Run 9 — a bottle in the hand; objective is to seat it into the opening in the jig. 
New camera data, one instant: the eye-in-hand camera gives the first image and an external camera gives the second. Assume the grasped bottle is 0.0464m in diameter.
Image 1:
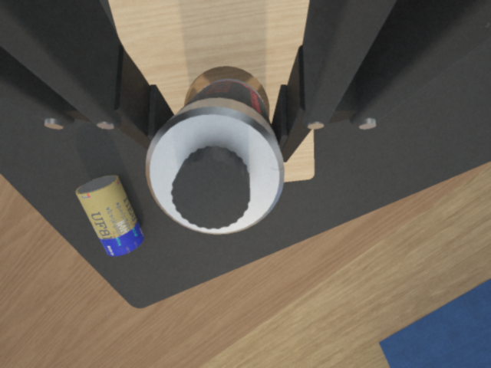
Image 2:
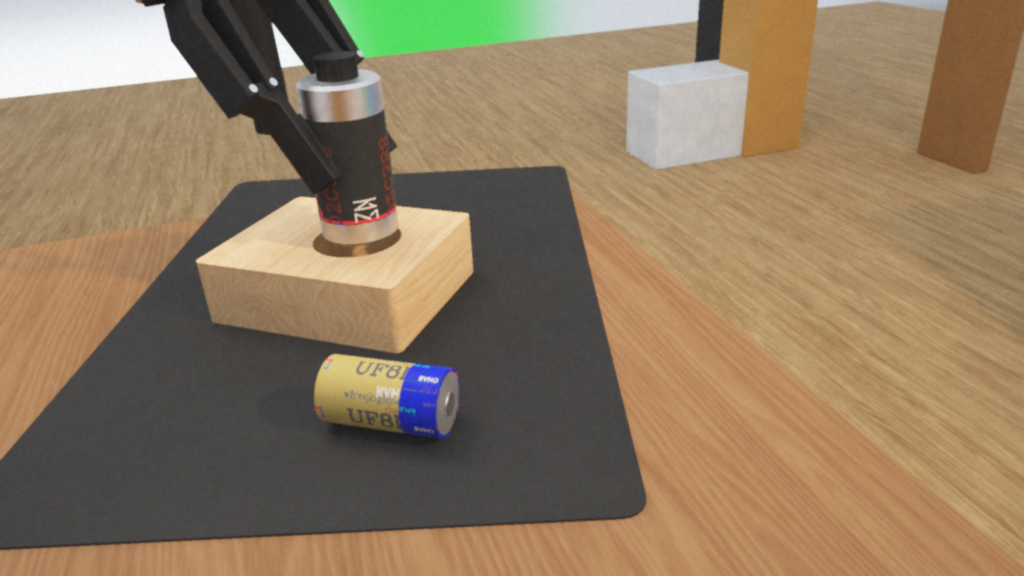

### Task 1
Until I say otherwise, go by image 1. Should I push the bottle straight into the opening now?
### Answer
Yes. It's lined up and straight, so guide it straight in.
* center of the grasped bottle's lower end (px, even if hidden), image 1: [229, 117]
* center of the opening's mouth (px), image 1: [227, 112]
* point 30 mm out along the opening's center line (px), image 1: [223, 123]
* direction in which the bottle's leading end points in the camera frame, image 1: [0.00, -0.43, 0.90]
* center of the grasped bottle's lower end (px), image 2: [361, 231]
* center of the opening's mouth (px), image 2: [357, 238]
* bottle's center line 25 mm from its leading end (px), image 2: [355, 193]
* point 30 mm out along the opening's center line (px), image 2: [350, 192]
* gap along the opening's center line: 4.5 mm
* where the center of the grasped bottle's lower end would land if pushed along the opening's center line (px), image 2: [362, 238]
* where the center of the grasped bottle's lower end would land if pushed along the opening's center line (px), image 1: [229, 116]
